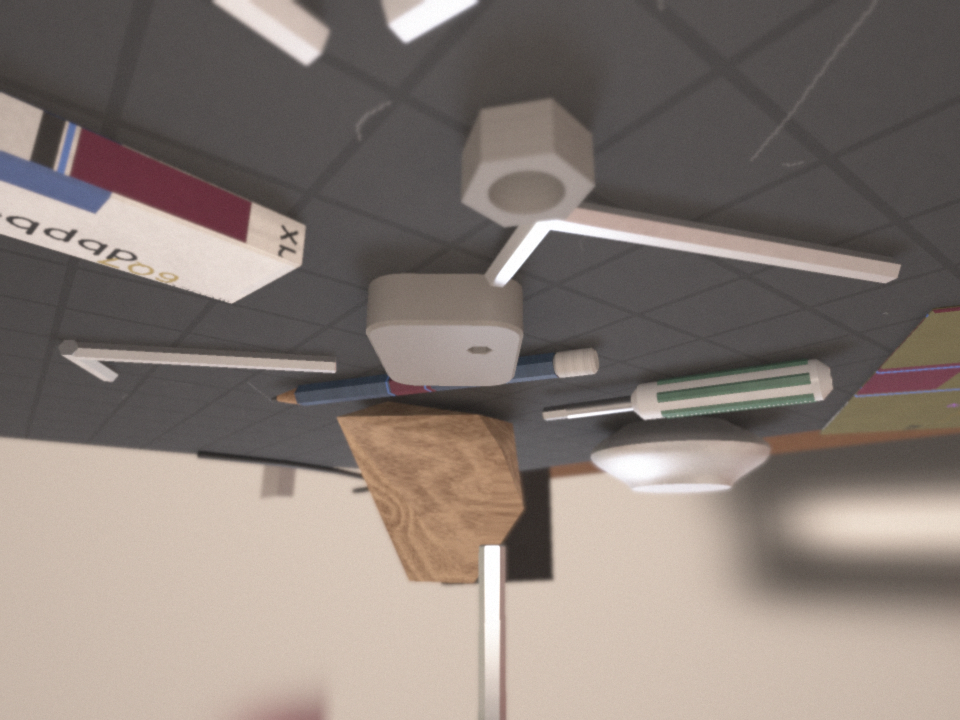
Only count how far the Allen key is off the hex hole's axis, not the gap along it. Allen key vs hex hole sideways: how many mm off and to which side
2.7 mm, right
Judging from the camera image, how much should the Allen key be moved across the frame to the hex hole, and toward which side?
2.7 mm toward the left
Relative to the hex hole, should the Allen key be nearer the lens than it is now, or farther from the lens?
Farther
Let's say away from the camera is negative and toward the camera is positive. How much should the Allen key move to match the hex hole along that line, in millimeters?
-10.8 mm
